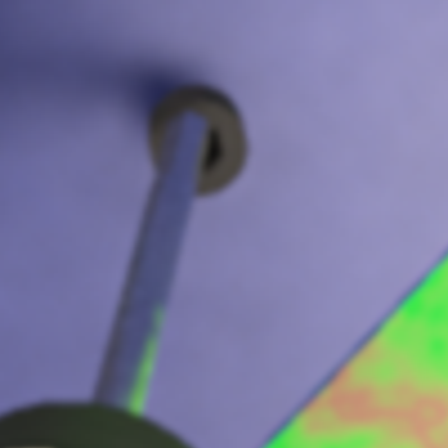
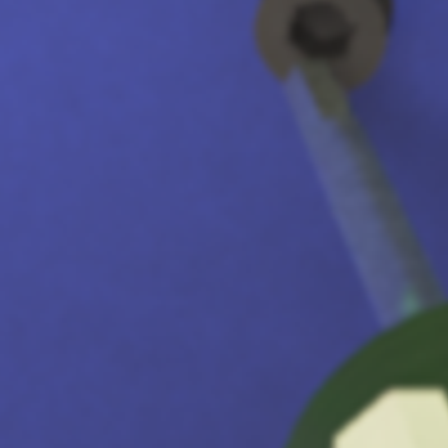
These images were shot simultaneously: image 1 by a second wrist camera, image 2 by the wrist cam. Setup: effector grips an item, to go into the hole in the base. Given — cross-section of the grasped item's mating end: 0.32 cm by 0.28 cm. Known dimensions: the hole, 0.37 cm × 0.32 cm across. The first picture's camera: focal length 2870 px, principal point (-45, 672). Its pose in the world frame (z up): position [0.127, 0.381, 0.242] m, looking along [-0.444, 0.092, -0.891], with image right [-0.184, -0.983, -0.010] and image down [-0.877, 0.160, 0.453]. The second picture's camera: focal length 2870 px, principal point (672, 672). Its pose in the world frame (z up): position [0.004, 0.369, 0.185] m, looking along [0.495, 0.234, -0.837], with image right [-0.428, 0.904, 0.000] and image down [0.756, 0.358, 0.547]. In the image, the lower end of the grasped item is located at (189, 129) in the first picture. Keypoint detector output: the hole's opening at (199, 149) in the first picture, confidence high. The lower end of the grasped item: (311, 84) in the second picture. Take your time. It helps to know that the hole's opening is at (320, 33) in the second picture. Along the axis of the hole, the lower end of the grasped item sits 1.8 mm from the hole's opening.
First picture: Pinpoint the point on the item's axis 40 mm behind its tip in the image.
(112, 421)
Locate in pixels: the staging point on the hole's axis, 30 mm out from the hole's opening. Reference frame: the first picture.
(229, 284)
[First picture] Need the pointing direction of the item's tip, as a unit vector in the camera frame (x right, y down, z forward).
[0.18, -0.60, 0.78]
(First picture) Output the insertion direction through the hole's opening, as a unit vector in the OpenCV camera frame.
[0.01, -0.45, 0.89]
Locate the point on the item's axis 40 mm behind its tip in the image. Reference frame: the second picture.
(445, 381)
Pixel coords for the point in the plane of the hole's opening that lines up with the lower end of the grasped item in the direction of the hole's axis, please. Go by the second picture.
(314, 72)
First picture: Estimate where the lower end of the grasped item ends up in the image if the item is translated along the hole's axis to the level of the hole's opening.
(187, 122)
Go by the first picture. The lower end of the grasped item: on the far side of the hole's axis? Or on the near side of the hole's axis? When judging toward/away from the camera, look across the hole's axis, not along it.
Near side
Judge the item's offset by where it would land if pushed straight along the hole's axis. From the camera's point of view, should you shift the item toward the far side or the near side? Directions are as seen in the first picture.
The far side
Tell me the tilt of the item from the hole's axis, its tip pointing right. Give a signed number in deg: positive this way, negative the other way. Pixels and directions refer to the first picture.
12
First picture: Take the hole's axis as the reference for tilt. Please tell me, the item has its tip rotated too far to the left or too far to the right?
Too far to the right.
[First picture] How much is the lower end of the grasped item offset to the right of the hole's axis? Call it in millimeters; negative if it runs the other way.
-0.4
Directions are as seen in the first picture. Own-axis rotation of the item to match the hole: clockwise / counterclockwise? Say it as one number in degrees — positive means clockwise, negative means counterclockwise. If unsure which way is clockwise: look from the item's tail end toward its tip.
-14
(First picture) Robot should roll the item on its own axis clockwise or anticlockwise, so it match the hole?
anticlockwise
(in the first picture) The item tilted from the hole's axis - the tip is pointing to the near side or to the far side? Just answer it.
Near side
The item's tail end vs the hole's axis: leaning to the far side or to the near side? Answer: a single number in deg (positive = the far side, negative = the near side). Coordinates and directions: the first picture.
8
